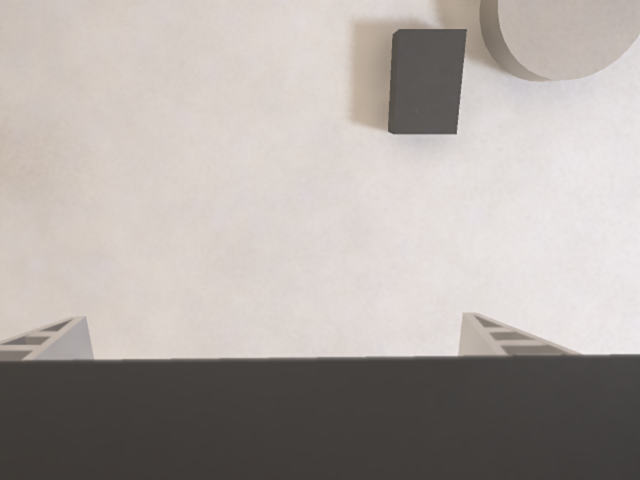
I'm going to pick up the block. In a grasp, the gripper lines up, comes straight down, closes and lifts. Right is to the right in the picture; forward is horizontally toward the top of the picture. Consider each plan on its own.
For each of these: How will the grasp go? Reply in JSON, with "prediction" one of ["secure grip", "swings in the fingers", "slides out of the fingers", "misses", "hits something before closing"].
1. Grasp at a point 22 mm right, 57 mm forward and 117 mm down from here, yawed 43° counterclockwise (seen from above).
{"prediction": "hits something before closing"}
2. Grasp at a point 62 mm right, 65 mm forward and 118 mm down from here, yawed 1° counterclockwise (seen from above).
{"prediction": "hits something before closing"}
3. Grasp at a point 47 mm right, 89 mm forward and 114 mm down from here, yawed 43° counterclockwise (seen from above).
{"prediction": "slides out of the fingers"}
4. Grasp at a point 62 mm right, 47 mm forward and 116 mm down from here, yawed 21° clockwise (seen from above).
{"prediction": "secure grip"}
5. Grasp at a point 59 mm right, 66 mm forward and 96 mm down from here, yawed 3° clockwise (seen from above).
{"prediction": "misses"}
